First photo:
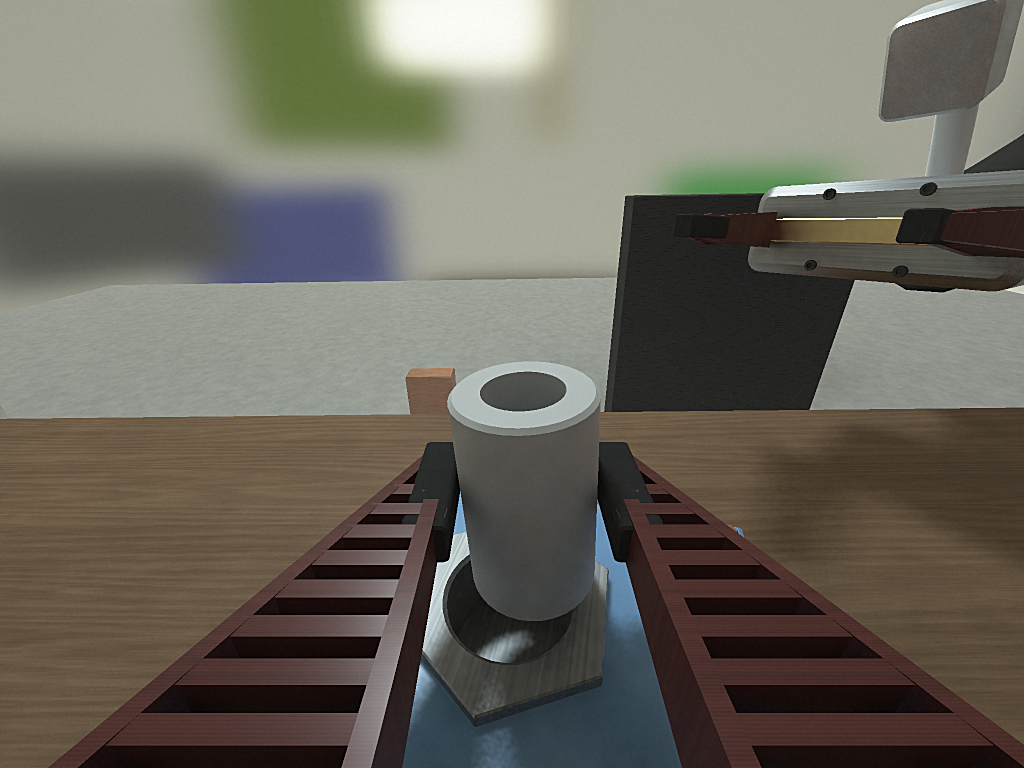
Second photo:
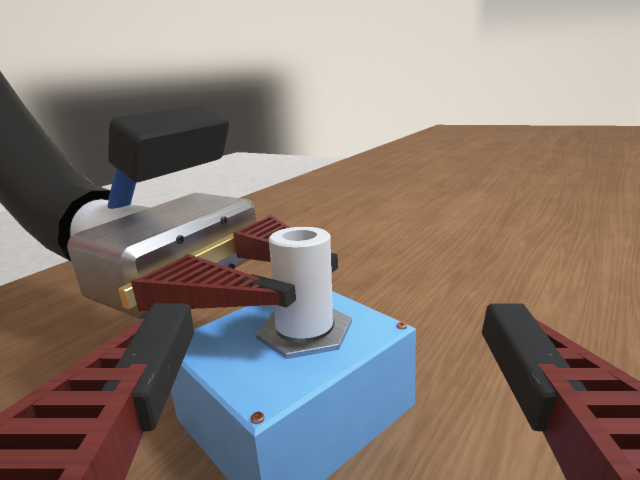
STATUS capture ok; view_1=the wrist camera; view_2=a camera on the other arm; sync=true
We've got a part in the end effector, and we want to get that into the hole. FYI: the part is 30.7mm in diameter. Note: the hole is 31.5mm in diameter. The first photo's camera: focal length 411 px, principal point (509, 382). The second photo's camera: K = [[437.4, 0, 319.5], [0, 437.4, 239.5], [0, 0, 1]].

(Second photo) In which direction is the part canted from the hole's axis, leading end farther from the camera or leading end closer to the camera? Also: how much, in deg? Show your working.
If it were straight, the part would be seen about 59° from end-on
It's seen about 61° from end-on
Its rear end leans 61 - 59 = 2° farther from the camera, so its leading end points closer to the camera
Final answer: closer, 2°
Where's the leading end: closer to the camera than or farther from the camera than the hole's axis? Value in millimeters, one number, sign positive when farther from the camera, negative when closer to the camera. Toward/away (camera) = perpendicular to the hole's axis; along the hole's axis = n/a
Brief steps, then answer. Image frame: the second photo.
The second photo: leading end at (304, 323), hole at (304, 324)
The first photo: leading end at (533, 563), hole at (510, 594)
Let g be the gap along the axis, d the offset away from the second photo's camera, and s the offset to the right in the second photo
s ≈ -0.1 mm
In the second photo it looks 0.9 mm out along the axis: 0.85 g + 0.52 d = 0.9
In the first photo it looks 6.8 mm out along the axis: 0.6 g - 0.48 d + 0.64 s = 6.8
Solving: g = 5.6 mm, d = -7.4 mm
Final answer: -7.4
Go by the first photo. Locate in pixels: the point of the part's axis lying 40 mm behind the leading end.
(525, 429)
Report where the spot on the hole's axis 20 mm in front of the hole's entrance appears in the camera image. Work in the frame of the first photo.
(508, 535)
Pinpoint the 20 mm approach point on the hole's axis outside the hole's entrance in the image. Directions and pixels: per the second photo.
(301, 292)
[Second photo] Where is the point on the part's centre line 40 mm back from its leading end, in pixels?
(300, 252)
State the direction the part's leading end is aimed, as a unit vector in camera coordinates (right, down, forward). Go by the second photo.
[0.03, 0.95, 0.32]
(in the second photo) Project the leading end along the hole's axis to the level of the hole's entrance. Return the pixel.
(304, 332)
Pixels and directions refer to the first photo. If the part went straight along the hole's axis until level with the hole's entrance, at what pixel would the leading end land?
(532, 578)
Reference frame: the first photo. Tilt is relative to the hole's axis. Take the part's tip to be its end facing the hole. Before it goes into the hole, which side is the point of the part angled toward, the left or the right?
It's angled toward the right.
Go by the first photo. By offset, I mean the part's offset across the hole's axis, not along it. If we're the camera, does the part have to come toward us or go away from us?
toward us
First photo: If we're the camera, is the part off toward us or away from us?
away from us
